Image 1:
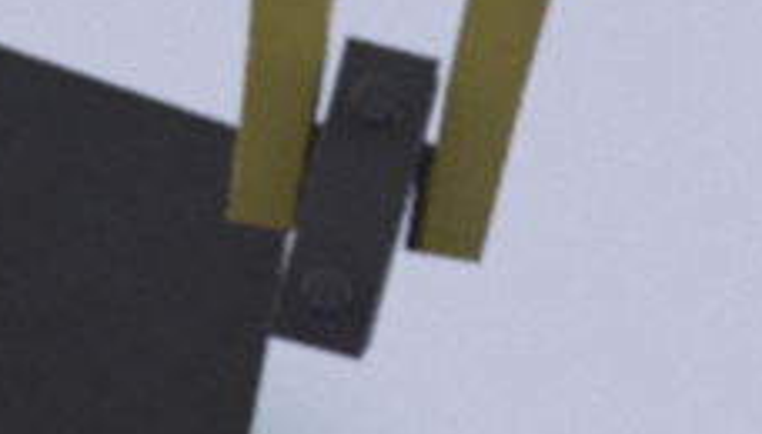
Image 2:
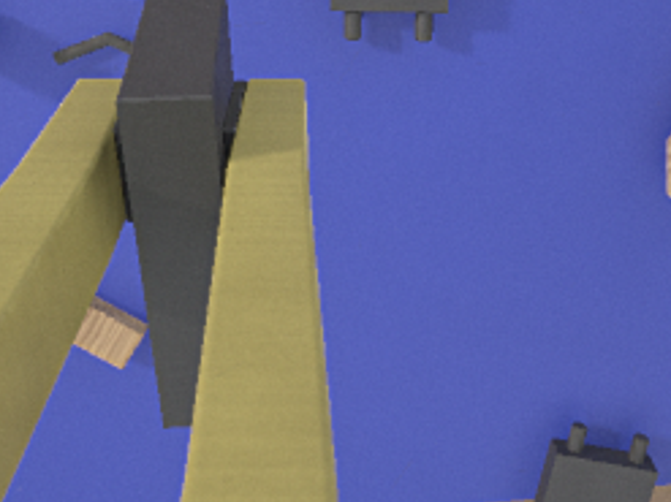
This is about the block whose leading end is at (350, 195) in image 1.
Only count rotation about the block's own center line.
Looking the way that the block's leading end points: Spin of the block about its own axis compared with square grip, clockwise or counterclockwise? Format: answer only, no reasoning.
counterclockwise
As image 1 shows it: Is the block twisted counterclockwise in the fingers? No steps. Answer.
no
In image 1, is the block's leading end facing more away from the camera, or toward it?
toward
